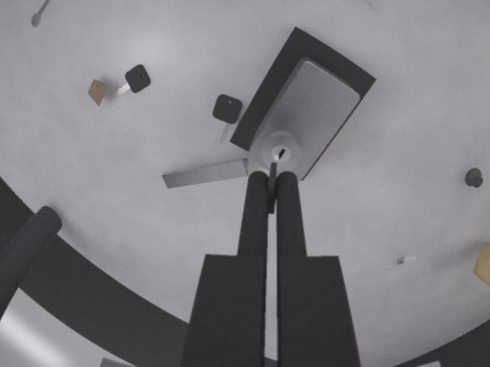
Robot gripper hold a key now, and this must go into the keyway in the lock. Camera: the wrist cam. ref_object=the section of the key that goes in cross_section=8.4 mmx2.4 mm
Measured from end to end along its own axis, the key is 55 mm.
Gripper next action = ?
Twist the key 29 degrees clockwise, as seen from its back end. Move the key 2.9 mm right and 1.0 mm towards the camera. Then guide it straight in.
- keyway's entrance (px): (281, 153)
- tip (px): (277, 156)
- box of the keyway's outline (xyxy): [276, 148, 285, 159]
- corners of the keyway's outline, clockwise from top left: (282, 148), (285, 150), (279, 159), (276, 157)
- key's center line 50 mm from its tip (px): (271, 195)
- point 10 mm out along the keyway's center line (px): (280, 159)
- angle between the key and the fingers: 4 degrees
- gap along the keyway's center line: 2.7 mm
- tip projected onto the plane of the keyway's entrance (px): (277, 154)
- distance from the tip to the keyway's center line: 3.0 mm
